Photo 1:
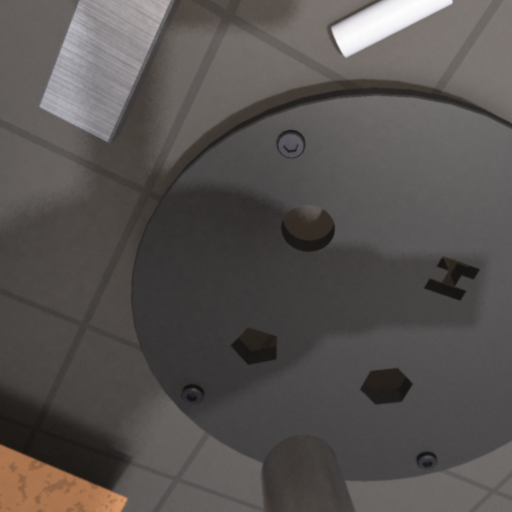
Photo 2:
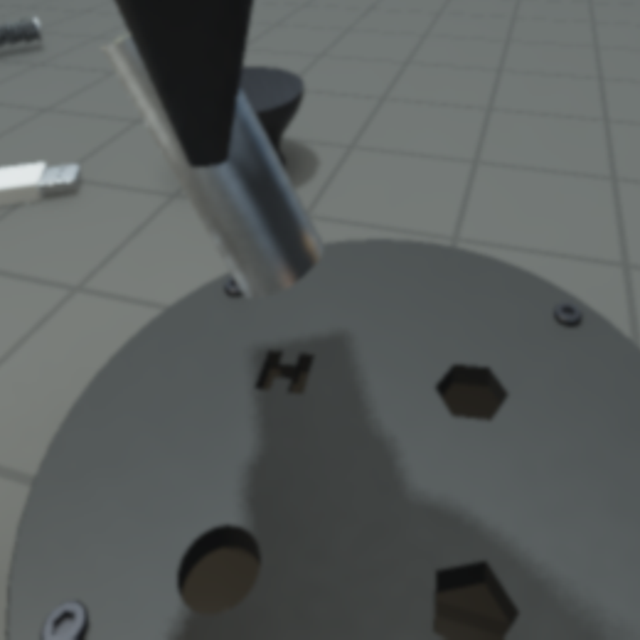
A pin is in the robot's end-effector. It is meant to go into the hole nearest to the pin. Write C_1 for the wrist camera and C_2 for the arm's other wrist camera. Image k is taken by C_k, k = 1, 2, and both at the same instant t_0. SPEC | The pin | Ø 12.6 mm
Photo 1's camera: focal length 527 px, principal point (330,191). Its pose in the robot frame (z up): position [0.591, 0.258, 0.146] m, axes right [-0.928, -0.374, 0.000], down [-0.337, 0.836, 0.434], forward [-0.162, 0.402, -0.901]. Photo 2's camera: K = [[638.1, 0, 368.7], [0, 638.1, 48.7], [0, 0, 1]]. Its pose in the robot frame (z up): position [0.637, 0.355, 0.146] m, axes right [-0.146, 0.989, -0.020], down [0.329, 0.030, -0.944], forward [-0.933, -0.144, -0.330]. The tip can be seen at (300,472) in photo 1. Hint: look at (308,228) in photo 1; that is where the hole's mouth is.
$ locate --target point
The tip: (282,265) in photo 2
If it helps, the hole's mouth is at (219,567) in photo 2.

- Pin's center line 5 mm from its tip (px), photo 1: (304,492)
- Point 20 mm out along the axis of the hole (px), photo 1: (304,276)
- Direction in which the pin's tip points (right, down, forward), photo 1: [-0.18, -0.06, 0.98]
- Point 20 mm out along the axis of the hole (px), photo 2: (206,476)
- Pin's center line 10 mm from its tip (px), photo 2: (249,205)
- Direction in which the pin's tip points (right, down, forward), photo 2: [0.42, 0.88, 0.21]
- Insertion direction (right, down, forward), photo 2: [0.02, 0.94, 0.33]
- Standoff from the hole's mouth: 54.8 mm
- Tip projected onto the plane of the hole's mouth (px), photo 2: (303,541)
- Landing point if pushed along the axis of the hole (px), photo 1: (311,275)
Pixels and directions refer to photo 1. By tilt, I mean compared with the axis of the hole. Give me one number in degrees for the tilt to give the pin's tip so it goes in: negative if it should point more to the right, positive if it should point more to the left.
-9°
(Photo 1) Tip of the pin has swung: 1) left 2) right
1
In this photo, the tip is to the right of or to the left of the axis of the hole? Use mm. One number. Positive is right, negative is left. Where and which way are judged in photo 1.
+1.6
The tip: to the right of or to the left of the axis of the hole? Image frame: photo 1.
Right
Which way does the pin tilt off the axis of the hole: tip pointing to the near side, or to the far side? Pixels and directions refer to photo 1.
Far side
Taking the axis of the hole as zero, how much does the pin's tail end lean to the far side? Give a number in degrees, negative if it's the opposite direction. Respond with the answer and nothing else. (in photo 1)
-23
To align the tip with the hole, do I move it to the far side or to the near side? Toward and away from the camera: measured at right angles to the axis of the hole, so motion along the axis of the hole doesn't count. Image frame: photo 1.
Near side
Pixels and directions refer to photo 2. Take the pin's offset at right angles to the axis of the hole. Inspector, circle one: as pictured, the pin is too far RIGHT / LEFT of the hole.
Right
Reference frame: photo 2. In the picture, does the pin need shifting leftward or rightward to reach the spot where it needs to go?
It needs shifting leftward.
